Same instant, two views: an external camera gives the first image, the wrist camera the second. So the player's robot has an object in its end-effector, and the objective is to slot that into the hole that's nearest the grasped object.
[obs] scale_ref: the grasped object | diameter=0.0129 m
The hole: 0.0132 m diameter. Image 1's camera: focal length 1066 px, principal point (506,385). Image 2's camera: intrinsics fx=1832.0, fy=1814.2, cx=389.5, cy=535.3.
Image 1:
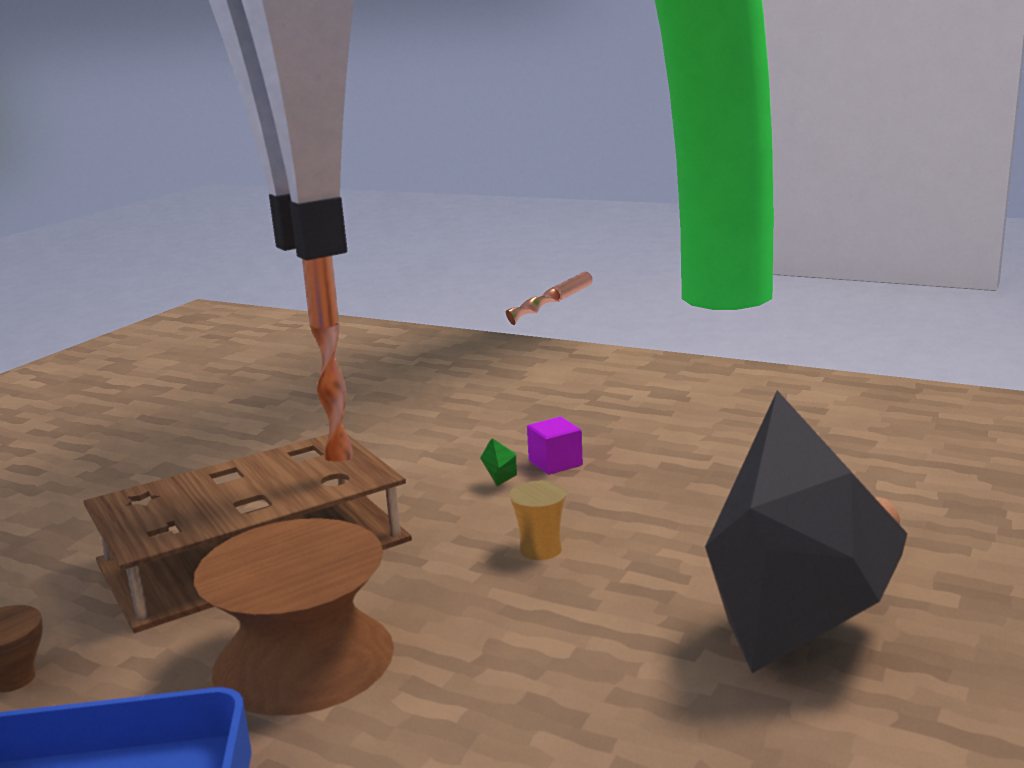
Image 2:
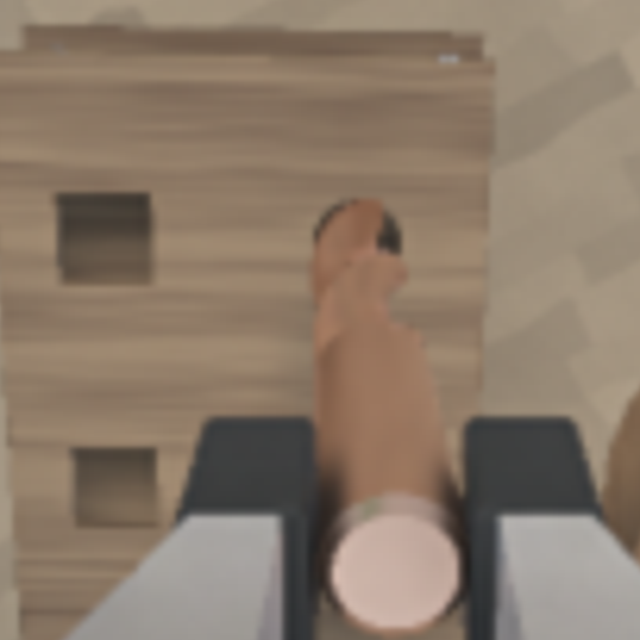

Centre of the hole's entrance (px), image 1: (335,479)
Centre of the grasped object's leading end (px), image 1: (339,458)
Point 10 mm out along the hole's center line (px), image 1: (332,459)
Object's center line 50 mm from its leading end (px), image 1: (328,356)
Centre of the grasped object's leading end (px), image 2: (355,237)
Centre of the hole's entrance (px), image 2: (358,244)
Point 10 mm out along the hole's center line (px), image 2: (356,260)
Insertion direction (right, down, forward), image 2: [0.00, -0.38, 0.92]
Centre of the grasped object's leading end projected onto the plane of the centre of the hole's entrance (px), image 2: (356,221)
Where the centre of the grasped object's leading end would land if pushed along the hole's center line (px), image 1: (341,477)
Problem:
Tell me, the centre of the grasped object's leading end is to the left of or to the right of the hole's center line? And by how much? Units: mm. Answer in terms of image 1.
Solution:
Right, 3.0 mm
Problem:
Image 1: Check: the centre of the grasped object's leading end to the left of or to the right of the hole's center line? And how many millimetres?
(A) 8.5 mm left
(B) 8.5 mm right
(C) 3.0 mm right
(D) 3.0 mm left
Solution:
C
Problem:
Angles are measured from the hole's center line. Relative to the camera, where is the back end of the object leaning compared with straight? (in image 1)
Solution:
Toward the camera
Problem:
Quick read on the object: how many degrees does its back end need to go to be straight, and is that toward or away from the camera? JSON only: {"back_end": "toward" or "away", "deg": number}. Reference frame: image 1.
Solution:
{"back_end": "away", "deg": 3}
